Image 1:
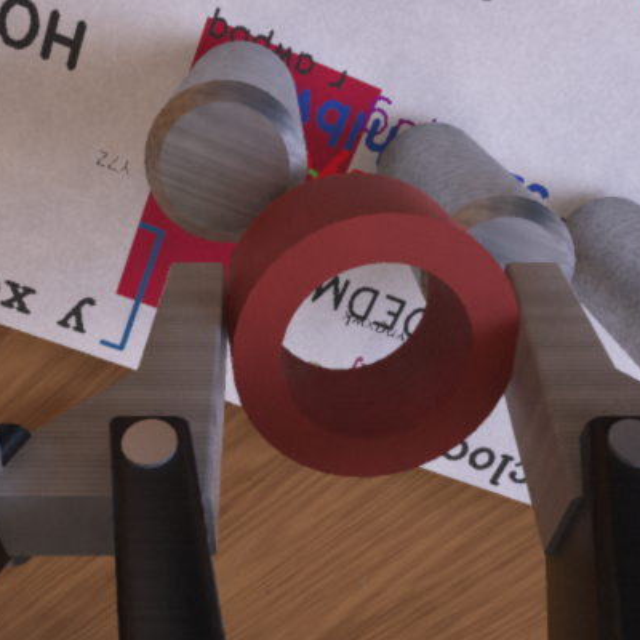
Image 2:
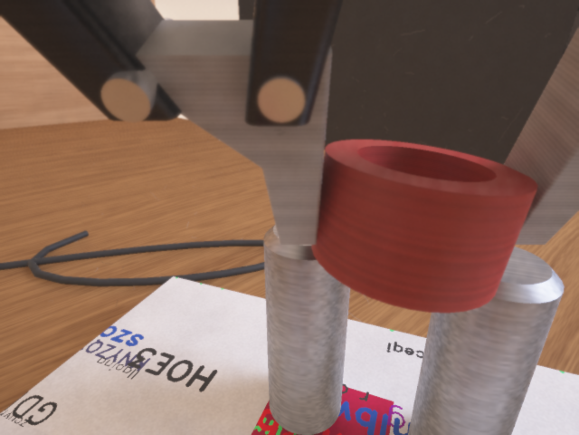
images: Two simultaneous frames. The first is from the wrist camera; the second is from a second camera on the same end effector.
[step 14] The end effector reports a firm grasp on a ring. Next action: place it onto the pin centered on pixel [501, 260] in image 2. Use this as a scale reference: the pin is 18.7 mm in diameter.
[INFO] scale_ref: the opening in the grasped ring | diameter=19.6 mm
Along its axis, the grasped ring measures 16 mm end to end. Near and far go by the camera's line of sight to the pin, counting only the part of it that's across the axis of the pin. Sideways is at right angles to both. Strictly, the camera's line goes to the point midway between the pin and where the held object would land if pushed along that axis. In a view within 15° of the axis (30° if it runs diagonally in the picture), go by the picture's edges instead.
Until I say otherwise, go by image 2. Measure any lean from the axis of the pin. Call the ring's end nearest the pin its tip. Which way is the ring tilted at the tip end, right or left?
Left
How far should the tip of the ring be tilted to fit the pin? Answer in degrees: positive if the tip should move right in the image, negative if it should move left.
+5°
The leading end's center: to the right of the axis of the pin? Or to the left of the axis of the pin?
left
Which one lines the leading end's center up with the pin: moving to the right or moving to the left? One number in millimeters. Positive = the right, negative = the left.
15.6
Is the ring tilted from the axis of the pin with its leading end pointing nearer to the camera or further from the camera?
nearer
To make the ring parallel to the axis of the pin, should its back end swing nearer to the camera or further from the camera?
nearer
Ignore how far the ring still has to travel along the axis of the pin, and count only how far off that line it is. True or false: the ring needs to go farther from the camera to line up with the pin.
True
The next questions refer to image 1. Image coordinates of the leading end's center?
(347, 295)
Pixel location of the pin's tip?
(501, 276)
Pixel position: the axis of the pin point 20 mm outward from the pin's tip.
(553, 348)
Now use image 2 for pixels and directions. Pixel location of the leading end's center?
(398, 257)
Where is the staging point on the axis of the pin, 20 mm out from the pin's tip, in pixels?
(532, 144)
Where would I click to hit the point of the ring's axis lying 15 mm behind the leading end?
(421, 170)
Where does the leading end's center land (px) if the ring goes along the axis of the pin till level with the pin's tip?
(397, 265)
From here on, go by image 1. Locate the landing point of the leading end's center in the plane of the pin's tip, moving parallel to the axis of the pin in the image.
(346, 290)
